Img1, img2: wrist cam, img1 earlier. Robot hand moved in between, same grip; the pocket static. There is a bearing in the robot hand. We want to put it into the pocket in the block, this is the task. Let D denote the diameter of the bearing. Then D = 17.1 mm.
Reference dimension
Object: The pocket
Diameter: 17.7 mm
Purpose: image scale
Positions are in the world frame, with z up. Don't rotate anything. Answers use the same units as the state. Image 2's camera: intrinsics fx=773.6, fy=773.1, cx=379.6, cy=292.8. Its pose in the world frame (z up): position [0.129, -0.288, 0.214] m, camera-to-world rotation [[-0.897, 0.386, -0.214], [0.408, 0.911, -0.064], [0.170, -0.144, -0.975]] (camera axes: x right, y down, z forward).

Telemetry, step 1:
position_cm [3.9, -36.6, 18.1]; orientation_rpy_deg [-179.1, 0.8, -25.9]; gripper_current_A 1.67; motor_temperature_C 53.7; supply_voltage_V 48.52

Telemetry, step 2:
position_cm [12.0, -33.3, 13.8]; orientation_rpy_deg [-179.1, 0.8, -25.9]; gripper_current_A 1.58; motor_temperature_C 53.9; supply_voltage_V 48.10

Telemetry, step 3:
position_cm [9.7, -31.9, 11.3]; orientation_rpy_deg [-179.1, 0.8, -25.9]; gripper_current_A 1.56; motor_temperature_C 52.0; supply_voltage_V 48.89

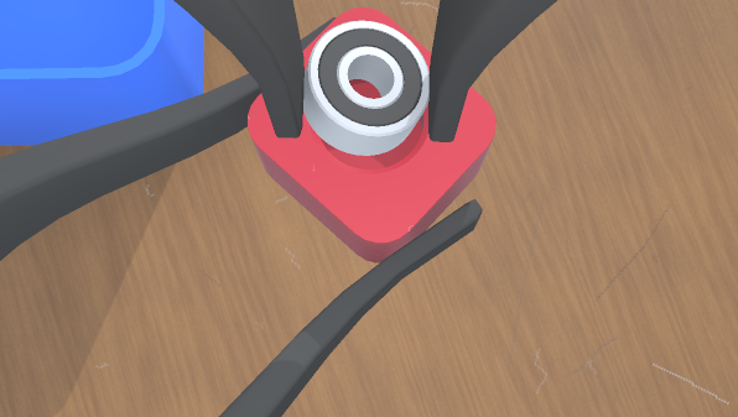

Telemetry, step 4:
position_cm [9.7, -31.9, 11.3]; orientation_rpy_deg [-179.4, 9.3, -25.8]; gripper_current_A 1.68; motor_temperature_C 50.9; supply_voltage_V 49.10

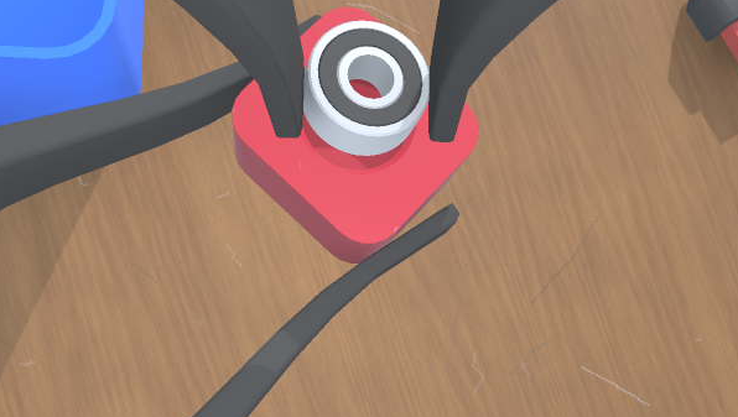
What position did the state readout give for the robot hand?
[9.7, -31.9, 11.3]
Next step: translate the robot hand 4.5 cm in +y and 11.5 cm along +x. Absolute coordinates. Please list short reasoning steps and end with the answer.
Now at [9.7, -31.9, 11.3]
Move by [11.5, 4.5, 0.0]
x: 9.7 + 11.5 = 21.2
y: -31.9 + 4.5 = -27.4
z: 11.3 + 0.0 = 11.3
So: [21.2, -27.4, 11.3]
